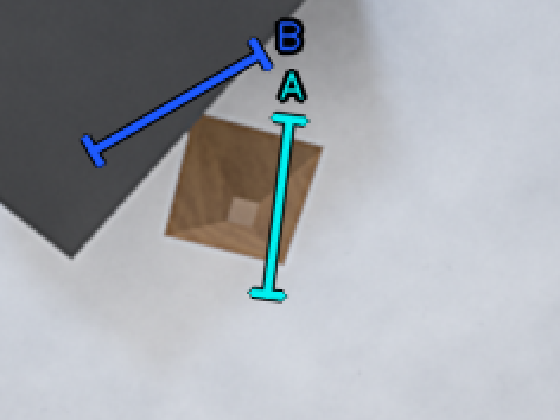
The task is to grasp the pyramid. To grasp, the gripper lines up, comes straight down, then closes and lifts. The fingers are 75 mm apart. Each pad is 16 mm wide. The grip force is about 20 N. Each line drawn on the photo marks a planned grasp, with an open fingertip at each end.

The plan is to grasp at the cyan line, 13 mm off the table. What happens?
It slips out of the fingers as they lift.
